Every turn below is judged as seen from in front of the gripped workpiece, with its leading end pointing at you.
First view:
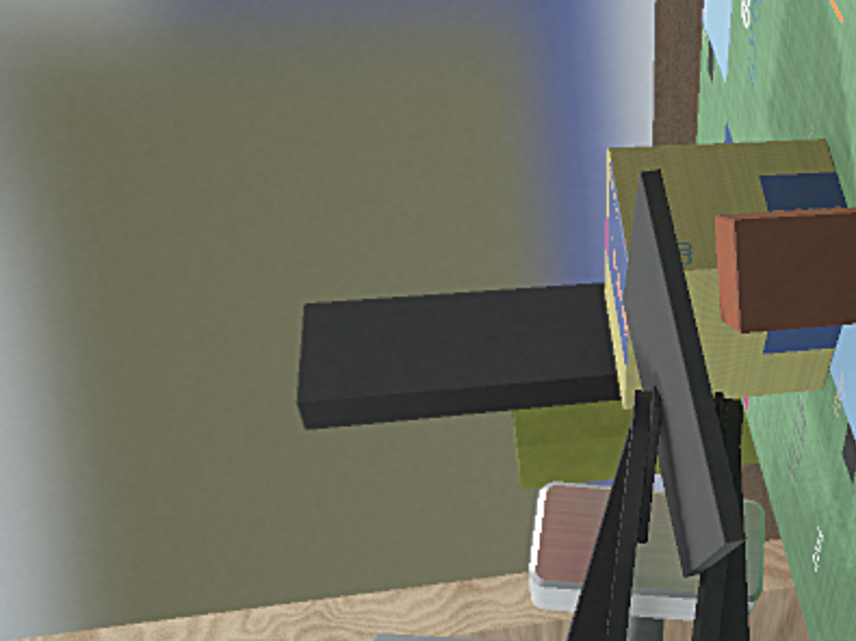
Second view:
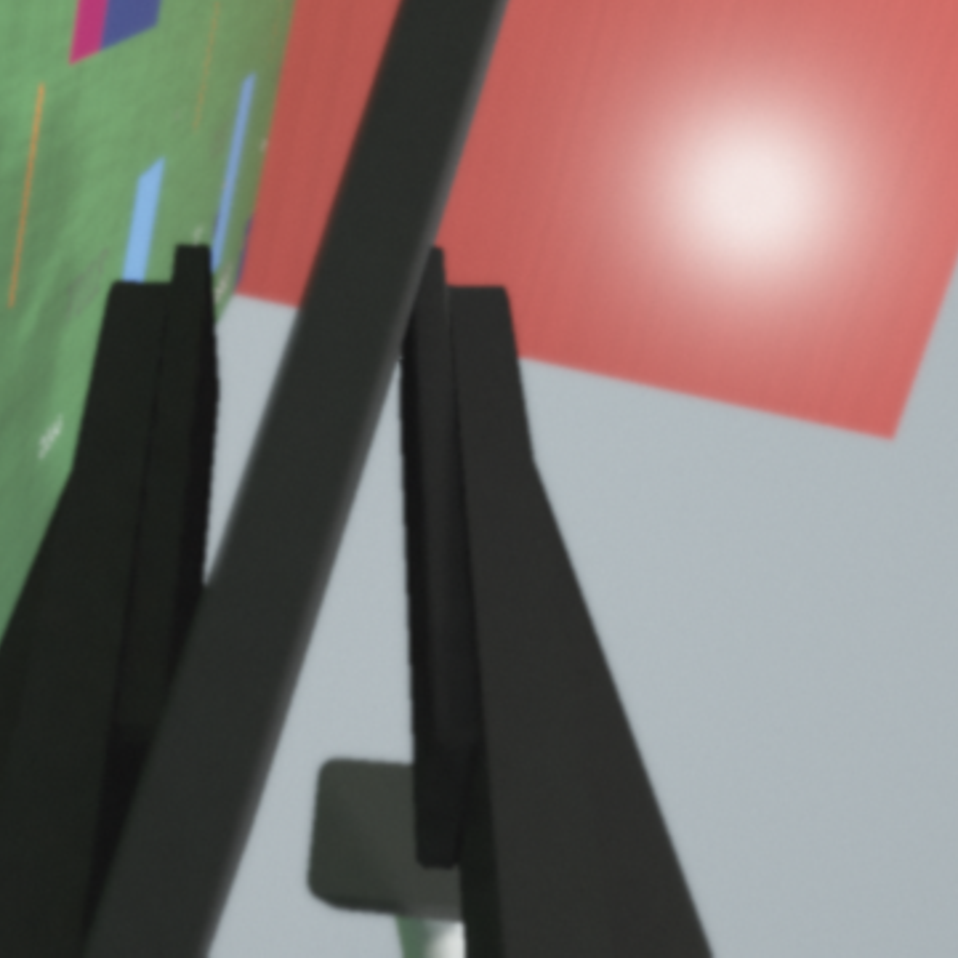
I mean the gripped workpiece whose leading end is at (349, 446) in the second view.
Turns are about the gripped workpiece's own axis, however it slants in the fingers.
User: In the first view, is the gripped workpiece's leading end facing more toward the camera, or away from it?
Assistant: toward

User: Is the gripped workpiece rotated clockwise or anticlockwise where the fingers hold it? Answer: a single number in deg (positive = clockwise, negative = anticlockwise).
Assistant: -17
